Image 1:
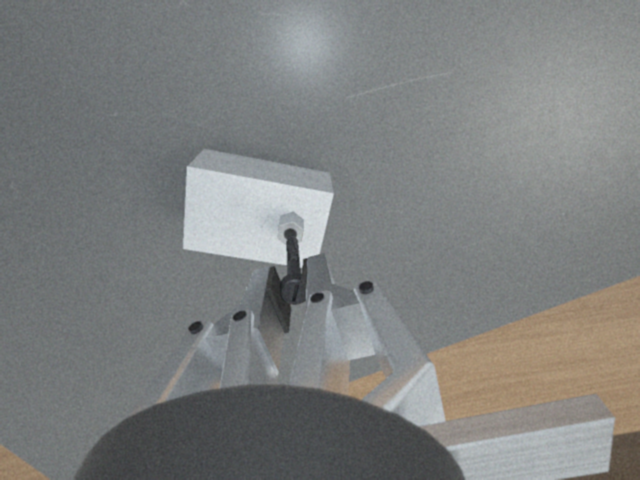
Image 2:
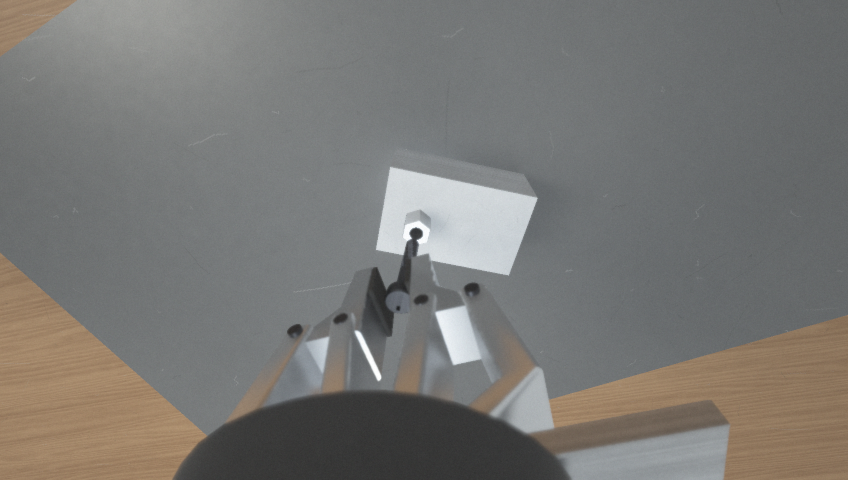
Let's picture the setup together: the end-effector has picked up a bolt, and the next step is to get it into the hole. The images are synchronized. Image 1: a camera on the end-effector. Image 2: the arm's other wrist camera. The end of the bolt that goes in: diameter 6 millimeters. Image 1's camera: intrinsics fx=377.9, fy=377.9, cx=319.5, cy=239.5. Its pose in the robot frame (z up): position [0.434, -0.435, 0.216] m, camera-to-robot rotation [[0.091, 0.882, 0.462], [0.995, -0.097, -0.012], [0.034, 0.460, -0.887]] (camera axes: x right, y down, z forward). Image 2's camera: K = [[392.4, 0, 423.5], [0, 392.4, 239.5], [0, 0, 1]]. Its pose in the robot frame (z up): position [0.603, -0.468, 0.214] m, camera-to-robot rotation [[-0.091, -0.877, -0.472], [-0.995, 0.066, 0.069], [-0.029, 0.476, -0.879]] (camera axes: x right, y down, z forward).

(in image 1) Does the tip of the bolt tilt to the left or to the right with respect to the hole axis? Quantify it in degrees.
left, 3°

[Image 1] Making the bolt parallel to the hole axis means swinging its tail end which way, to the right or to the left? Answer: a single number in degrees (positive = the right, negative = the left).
-3
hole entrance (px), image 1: (290, 234)
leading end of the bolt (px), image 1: (292, 241)
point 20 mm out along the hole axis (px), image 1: (288, 254)
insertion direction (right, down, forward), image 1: [-0.03, -0.46, 0.89]
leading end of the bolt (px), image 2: (412, 243)
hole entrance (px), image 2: (416, 233)
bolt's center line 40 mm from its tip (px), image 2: (400, 297)
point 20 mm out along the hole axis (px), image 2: (414, 254)
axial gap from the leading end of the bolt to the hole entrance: 8.9 mm
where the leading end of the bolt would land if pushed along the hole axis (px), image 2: (413, 234)
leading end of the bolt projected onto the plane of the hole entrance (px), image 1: (292, 233)
